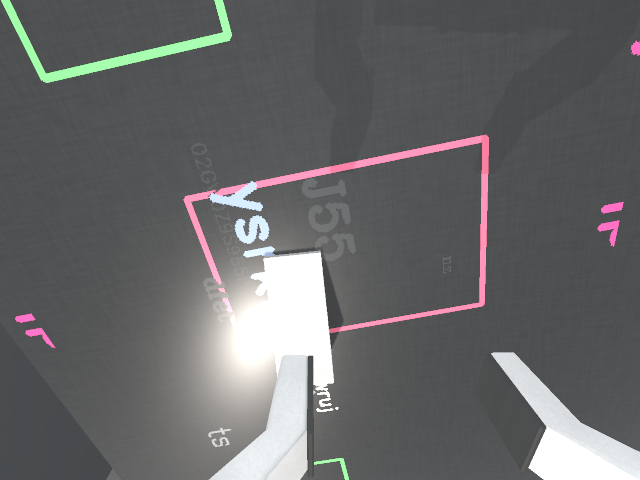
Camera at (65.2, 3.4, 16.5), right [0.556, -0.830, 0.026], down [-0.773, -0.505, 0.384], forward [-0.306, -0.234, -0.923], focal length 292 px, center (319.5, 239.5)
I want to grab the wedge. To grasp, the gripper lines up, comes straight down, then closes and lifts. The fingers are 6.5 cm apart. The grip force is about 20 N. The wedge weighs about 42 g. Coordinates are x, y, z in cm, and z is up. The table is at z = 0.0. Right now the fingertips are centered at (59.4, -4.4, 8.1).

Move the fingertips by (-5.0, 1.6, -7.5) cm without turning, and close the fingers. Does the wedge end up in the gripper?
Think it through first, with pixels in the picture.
Open fingertips: (251, 322) and (349, 321)
Their height above the table: 0.6 cm
Way in: clear.
The fingers overlap it by 1.7 cm from their tips.
Width at the pads: 3.7 cm
Once gripped, the pads press on it about 5° from head-on.
Weight: about 42 g
Center of mass: (301, 329), 0.3 cm horizontally from the middle of where it's gripped
The pads can hold that.
Answer: Yes.
